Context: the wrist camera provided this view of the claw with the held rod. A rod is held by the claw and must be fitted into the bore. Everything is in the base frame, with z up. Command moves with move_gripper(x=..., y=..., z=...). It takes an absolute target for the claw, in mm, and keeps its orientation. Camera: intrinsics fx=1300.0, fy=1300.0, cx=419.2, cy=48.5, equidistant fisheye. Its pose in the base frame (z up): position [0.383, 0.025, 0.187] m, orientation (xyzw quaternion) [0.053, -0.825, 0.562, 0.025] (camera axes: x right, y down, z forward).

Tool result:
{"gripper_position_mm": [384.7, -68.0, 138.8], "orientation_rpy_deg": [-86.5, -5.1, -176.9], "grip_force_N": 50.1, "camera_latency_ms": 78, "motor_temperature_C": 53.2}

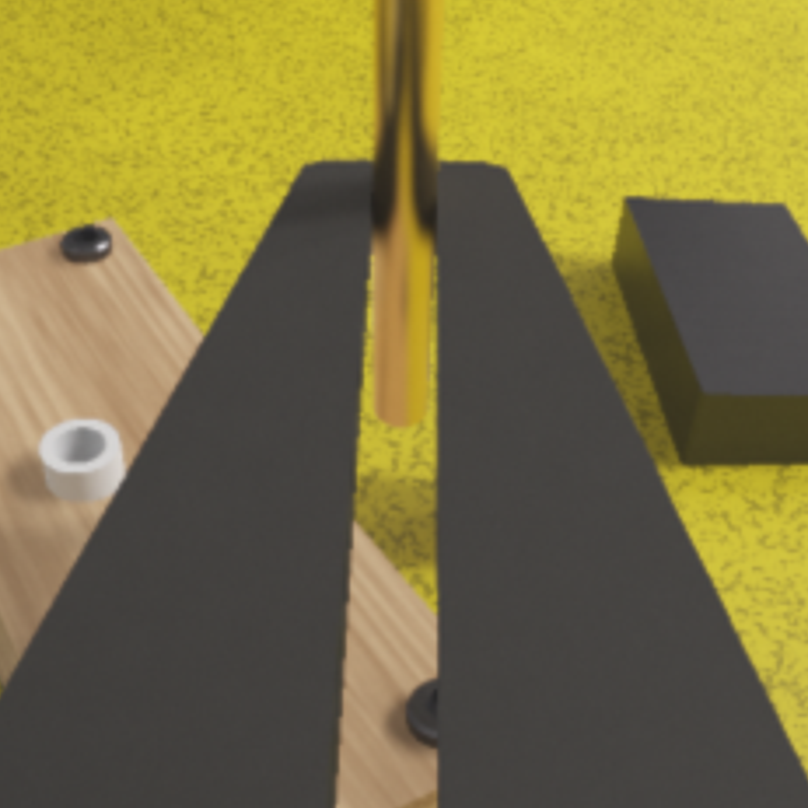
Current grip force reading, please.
50.1 N
